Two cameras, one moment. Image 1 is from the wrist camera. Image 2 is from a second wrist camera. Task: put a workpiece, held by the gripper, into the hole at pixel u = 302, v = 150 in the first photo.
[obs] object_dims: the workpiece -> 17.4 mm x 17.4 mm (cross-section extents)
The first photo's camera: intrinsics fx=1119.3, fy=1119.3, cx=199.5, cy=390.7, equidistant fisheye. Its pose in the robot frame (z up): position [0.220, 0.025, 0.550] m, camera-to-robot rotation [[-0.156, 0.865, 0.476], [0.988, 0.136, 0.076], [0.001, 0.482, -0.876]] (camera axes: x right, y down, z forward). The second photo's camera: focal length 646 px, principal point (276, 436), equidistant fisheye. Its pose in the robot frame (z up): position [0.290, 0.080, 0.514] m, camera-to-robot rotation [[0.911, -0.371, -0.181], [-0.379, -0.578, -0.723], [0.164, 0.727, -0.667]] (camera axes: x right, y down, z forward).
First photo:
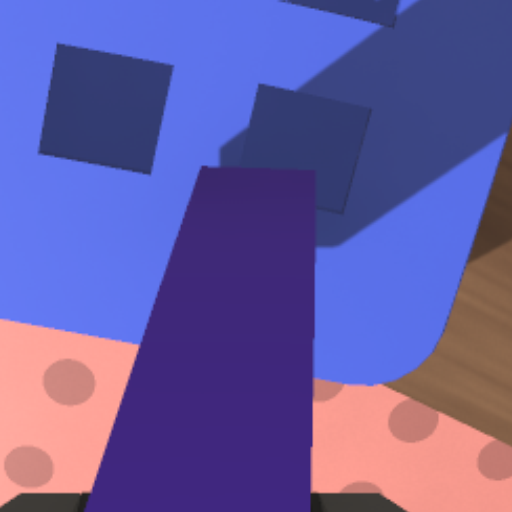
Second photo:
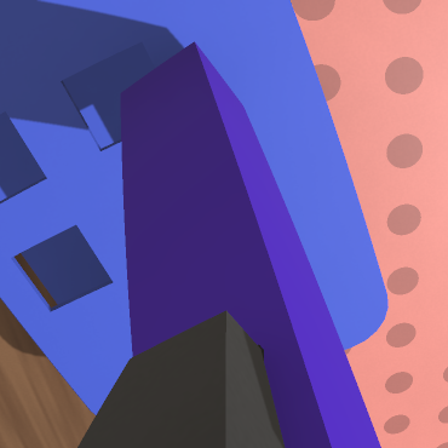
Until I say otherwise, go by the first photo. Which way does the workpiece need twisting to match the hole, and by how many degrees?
Clockwise, 12°
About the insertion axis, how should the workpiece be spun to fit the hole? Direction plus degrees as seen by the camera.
CW 12°
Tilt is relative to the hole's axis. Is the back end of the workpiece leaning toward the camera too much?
Yes
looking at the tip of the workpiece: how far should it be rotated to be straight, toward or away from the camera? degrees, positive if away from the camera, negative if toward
-2°
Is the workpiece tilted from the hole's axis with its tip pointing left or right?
right
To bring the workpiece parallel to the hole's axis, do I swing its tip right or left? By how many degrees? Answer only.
5° left
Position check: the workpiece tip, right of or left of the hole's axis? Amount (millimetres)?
9 mm left
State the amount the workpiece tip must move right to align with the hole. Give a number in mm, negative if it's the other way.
9
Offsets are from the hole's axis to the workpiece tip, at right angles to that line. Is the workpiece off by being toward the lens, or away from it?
Away from the lens, 9 mm.
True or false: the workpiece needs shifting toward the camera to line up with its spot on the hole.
True
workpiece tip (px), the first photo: (257, 222)
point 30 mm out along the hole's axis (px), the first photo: (321, 216)
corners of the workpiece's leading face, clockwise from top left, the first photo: (201, 166), (316, 170), (311, 276), (200, 272)
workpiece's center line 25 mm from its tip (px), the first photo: (247, 283)
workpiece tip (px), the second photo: (182, 98)
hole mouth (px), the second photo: (120, 97)
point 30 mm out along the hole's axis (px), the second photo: (112, 150)
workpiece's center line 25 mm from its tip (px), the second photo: (196, 154)
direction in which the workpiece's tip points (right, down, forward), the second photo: [-0.20, -0.78, 0.59]
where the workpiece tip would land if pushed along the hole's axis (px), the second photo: (182, 93)
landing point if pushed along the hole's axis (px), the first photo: (256, 213)
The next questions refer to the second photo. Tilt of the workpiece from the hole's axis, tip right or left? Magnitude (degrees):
3° left
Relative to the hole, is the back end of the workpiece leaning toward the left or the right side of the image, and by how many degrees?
Toward the right side, 3 degrees
